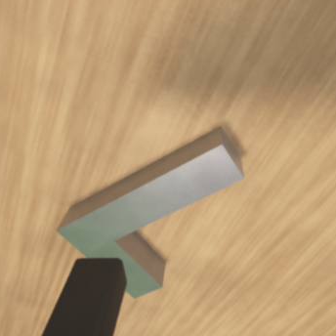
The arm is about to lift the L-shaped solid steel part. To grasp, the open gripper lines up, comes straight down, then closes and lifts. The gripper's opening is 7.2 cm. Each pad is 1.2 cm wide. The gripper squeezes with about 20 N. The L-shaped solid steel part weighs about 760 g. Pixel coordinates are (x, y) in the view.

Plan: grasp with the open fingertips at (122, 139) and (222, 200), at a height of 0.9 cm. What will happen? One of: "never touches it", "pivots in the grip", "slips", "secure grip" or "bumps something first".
pivots in the grip
